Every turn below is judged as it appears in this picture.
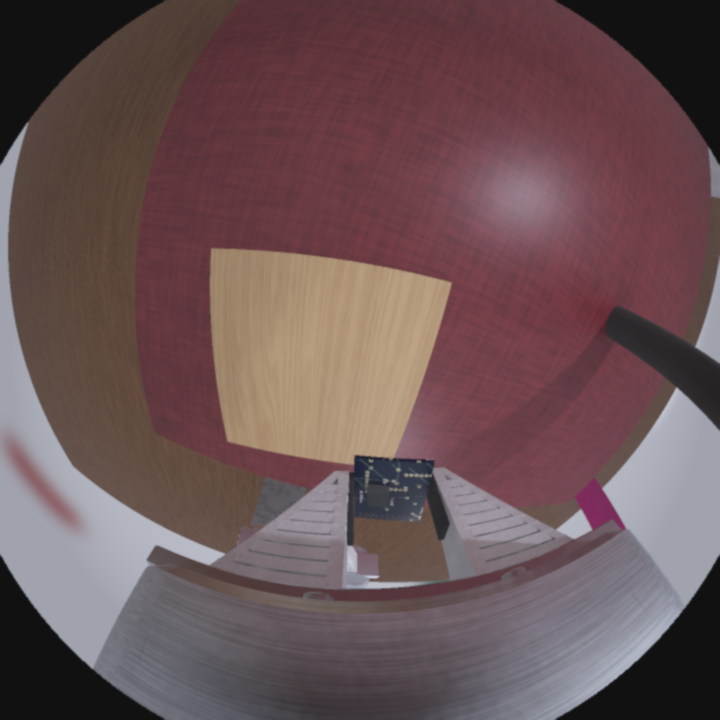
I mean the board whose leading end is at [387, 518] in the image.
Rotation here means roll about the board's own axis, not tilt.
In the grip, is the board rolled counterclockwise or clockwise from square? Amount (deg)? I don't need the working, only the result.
Clockwise, 8 degrees
